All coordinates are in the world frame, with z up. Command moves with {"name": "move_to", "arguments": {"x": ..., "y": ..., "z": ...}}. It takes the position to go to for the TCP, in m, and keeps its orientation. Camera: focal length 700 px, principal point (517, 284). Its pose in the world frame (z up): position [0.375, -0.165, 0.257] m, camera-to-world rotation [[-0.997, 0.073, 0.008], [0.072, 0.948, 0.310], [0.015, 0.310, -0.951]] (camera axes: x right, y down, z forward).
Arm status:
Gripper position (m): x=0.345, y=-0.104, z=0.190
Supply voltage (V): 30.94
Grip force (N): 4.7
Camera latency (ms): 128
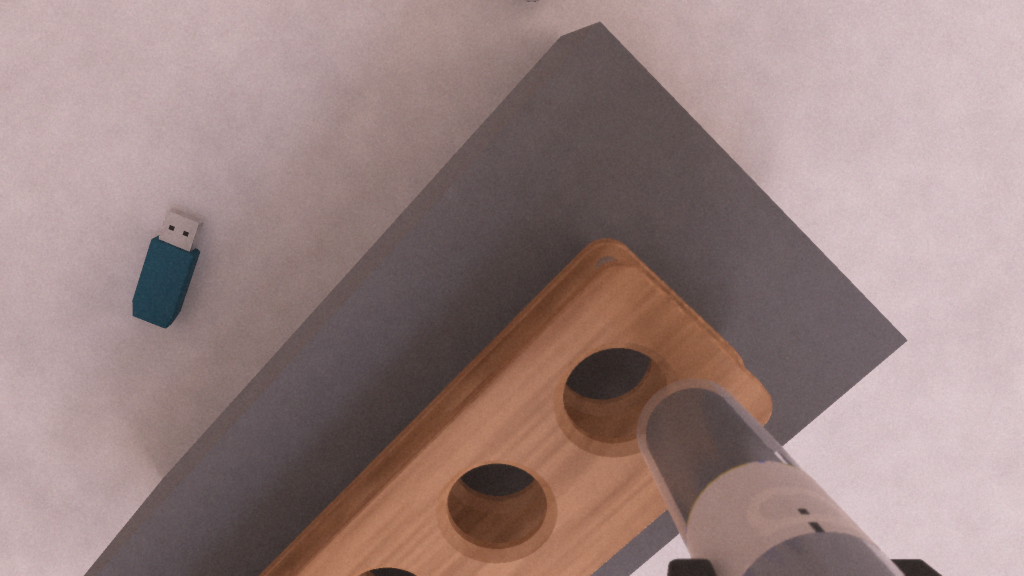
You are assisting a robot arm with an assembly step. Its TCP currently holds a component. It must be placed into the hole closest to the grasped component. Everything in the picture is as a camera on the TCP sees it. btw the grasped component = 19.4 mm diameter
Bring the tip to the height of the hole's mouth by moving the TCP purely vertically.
{"name": "move_to", "arguments": {"x": 0.345, "y": -0.104, "z": 0.181}}
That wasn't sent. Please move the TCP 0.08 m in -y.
{"name": "move_to", "arguments": {"x": 0.345, "y": -0.184, "z": 0.190}}
